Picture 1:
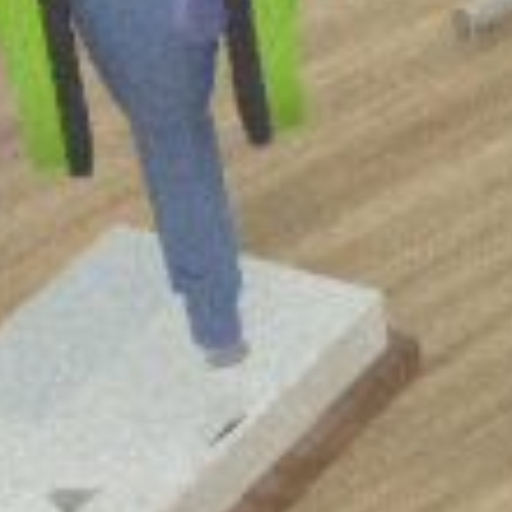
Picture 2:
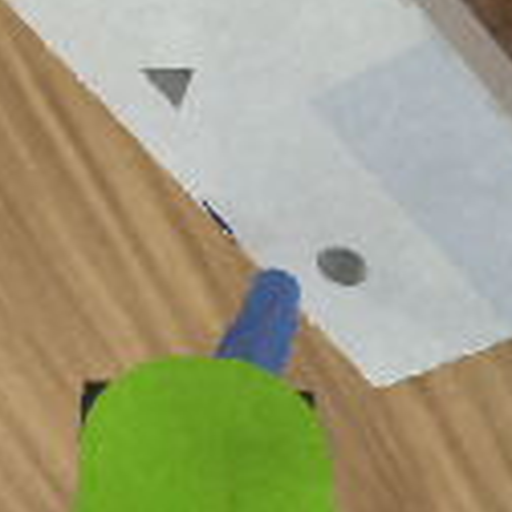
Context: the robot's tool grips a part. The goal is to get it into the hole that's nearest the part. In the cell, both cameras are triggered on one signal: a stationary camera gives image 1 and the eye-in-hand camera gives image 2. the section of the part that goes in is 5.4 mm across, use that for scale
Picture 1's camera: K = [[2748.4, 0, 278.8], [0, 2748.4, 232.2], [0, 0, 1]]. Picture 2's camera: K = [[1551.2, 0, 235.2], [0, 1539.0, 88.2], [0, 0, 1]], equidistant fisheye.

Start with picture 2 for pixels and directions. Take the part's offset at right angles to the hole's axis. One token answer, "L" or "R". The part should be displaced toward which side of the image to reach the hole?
R
